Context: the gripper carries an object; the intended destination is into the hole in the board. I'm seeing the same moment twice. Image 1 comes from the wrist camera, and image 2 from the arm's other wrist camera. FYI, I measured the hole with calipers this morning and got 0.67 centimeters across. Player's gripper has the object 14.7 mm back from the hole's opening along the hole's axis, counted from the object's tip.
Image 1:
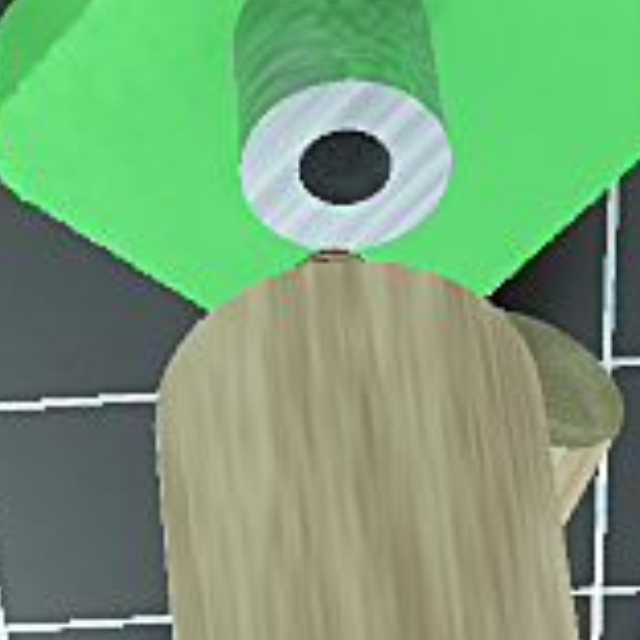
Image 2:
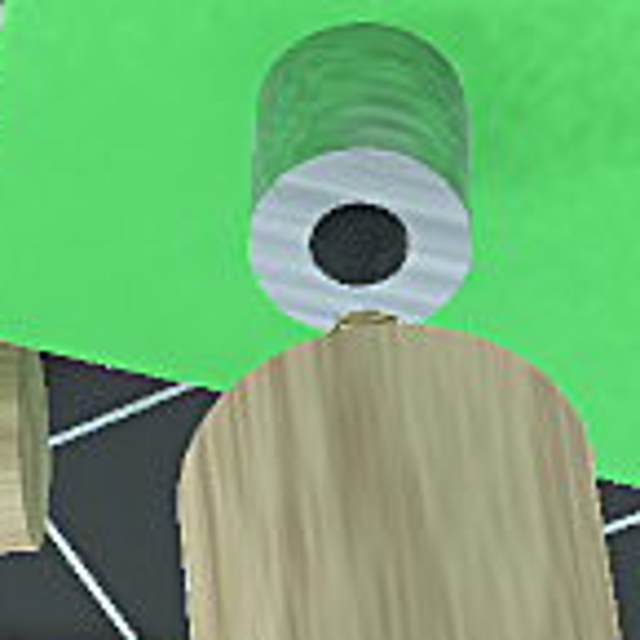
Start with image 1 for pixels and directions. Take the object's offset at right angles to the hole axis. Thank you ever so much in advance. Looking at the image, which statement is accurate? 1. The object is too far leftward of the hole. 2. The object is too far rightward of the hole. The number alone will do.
1
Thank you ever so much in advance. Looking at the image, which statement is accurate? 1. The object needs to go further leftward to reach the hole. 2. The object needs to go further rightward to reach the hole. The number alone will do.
2
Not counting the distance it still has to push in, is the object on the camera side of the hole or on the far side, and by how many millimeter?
On the camera side, 1.6 mm.
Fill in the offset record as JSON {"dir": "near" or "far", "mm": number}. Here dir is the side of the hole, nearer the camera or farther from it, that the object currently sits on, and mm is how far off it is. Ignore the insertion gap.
{"dir": "near", "mm": 1.6}
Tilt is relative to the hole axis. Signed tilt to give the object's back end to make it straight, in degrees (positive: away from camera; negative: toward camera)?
+5°
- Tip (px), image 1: (331, 281)
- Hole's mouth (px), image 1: (345, 167)
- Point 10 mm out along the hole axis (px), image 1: (354, 254)
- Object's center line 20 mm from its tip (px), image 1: (353, 465)
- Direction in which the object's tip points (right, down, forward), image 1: [0.02, -0.61, 0.80]
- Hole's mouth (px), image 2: (359, 245)
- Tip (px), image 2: (366, 346)
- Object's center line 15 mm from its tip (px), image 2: (384, 492)
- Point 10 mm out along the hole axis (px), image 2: (358, 333)
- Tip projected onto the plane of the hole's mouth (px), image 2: (367, 215)
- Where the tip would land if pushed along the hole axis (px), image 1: (318, 152)
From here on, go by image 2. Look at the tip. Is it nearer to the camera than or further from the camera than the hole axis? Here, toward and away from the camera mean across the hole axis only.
Nearer
